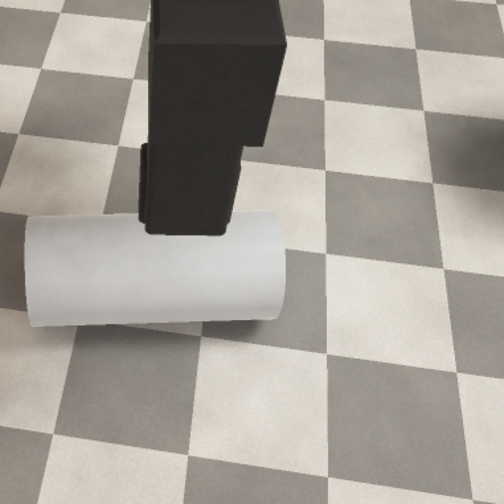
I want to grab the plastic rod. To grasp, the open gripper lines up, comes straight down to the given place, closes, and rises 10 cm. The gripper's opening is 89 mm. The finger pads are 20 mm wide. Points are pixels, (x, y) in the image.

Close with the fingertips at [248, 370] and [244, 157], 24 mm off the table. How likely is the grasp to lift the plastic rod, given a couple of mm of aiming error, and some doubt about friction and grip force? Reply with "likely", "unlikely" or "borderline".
borderline
